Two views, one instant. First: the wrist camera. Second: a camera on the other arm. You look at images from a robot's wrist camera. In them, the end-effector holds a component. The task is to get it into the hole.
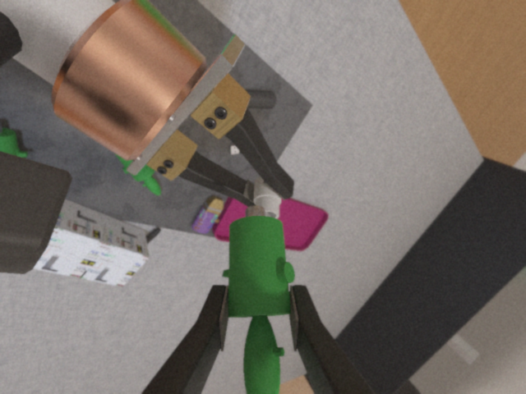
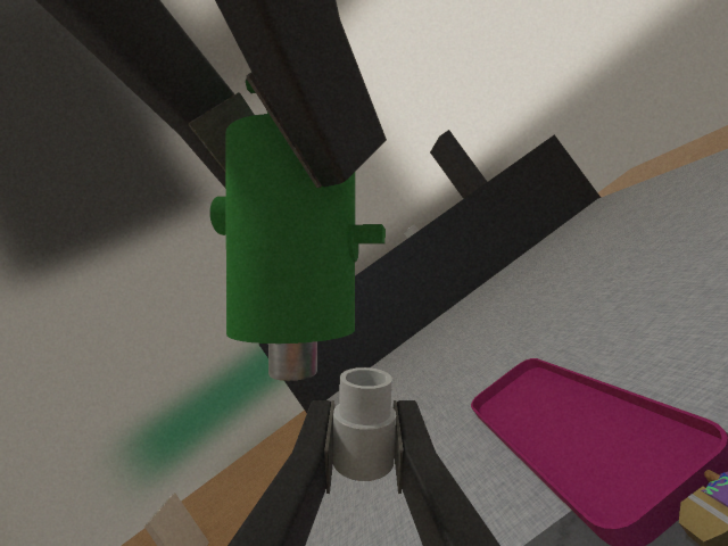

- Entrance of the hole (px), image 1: [267, 215]
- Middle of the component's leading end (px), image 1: [255, 209]
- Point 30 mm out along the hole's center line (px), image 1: [266, 265]
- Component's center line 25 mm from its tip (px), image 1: [257, 261]
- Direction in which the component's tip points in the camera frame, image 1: [-0.05, -0.88, 0.47]
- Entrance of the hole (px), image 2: [366, 377]
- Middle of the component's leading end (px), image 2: [293, 373]
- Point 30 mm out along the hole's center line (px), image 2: [369, 268]
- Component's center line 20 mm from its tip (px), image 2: [293, 274]
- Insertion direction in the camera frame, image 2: [-0.03, 1.00, 0.09]
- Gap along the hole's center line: 10.0 mm
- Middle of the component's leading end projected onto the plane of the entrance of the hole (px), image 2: [292, 420]
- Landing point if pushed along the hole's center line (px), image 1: [256, 192]
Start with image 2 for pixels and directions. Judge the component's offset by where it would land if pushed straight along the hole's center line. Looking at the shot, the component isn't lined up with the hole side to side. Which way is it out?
Left
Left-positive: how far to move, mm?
-16.9 mm
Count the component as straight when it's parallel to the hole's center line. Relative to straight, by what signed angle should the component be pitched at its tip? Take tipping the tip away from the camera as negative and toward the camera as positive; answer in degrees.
-5°
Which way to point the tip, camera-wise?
Away from the camera.
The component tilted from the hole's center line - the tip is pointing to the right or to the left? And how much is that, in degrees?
1 degree right
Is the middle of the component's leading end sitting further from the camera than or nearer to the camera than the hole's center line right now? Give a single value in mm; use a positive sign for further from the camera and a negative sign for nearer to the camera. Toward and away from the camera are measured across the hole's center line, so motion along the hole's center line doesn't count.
-22.0
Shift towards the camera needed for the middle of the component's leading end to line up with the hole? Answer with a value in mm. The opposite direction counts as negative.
-22.0
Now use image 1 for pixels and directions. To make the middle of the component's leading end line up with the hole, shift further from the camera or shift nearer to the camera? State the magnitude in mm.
27.0 mm further
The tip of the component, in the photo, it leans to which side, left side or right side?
left
